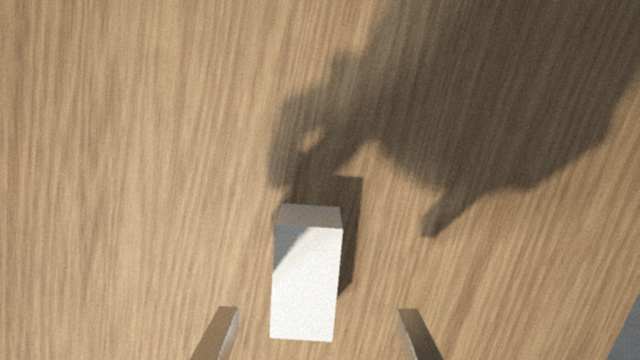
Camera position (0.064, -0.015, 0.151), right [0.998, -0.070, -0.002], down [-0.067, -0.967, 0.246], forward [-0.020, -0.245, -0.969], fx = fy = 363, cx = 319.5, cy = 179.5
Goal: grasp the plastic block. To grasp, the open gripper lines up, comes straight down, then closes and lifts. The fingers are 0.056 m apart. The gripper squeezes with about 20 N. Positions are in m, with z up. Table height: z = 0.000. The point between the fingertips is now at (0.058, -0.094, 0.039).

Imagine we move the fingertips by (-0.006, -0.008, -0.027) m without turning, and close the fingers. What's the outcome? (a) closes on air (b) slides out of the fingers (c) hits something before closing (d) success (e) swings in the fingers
d

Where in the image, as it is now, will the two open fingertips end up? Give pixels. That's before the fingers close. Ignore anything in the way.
(242, 297) and (371, 299)

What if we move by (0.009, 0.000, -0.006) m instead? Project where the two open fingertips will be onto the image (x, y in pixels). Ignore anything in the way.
(265, 306) and (417, 308)
